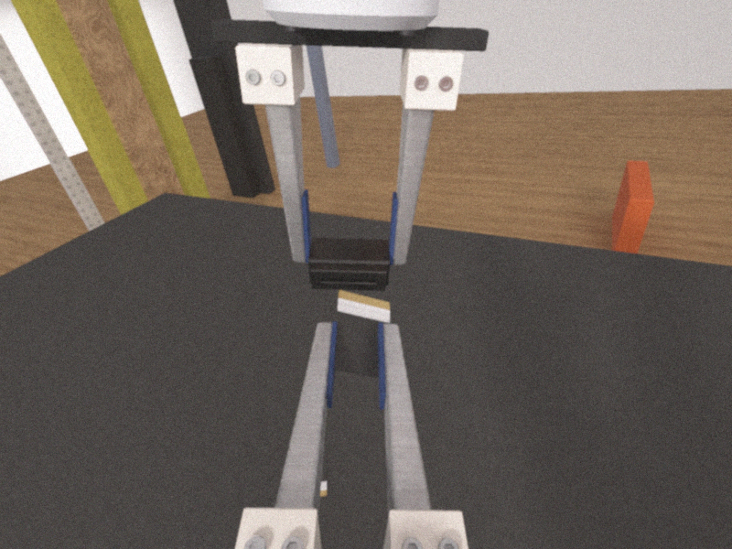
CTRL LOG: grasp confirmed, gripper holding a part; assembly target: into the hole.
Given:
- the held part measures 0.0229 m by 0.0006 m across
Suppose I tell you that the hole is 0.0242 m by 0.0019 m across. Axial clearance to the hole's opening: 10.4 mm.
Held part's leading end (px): [364, 296]
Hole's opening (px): [348, 281]
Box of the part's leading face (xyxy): [339, 290, 388, 303]
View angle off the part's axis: 56°
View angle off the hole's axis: 40°
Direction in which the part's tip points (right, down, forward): [0.02, -0.80, 0.60]
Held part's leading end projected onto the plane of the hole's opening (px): [364, 280]
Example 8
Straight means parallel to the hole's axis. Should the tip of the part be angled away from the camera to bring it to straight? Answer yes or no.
yes
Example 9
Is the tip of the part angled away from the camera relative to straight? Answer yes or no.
no
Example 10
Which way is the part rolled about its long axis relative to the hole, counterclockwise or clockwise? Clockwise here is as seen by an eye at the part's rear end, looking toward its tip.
Clockwise
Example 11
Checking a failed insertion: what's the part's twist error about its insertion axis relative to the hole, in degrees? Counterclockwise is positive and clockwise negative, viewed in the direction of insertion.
-22°
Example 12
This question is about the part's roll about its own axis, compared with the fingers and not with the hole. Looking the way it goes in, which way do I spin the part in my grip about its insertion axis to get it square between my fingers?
Counterclockwise
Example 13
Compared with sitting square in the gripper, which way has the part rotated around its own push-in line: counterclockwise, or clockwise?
It has rotated clockwise, by 22 degrees.
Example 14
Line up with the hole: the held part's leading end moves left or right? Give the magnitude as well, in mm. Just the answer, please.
Left, 7.1 mm
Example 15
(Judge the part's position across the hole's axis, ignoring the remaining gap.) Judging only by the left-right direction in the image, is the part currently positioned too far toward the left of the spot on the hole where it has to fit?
No
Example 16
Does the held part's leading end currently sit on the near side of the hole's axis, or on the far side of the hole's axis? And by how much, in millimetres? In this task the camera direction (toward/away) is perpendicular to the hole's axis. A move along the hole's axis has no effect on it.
Near side, 0.5 mm
